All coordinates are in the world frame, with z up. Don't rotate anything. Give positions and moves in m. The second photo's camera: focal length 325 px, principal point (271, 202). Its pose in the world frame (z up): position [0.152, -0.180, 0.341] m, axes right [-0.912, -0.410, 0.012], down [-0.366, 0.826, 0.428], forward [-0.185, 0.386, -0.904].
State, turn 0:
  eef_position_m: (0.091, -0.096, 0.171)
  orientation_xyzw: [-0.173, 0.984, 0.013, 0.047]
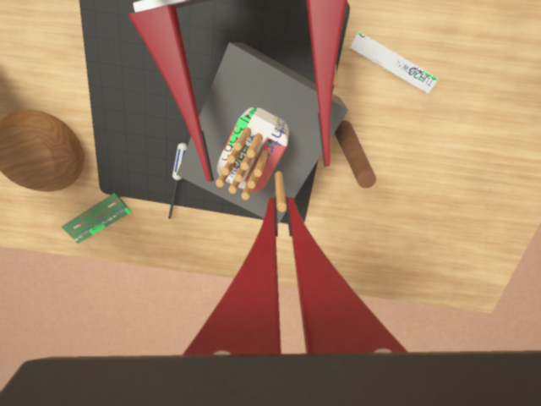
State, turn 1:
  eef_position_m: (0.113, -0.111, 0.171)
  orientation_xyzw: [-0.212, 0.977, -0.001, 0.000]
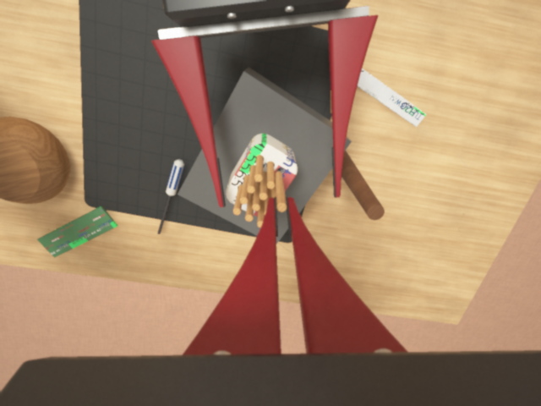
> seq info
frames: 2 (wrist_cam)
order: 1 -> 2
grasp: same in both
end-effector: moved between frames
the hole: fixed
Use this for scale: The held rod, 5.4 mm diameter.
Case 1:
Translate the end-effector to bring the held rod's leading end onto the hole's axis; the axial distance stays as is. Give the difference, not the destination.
(-0.003, 0.001, 0.000)
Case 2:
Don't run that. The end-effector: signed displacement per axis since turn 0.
(0.022, -0.015, 0.000)
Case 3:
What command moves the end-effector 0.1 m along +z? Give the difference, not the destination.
(0.000, 0.000, 0.100)
